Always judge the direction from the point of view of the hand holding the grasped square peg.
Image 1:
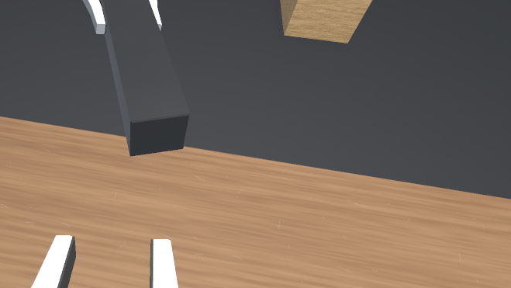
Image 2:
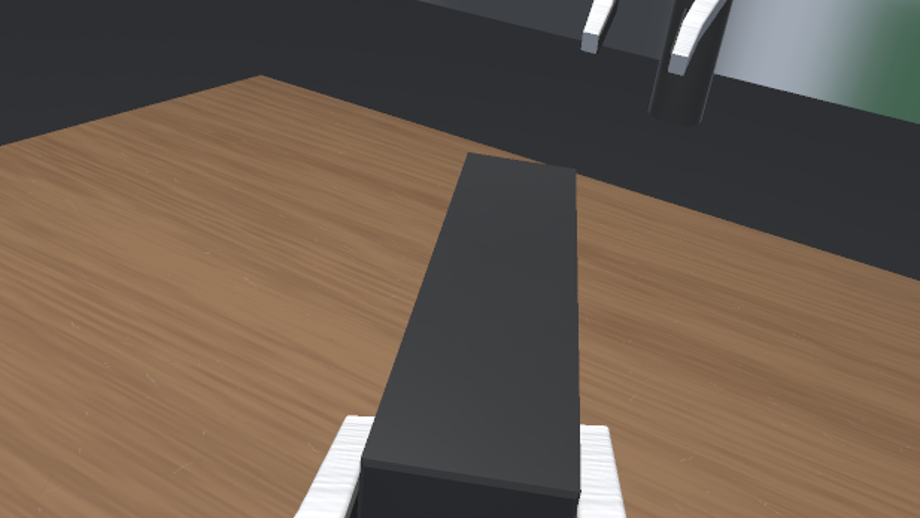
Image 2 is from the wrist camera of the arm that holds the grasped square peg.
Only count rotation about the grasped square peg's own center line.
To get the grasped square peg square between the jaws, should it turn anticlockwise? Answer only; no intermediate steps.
Yes

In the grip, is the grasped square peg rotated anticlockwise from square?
No
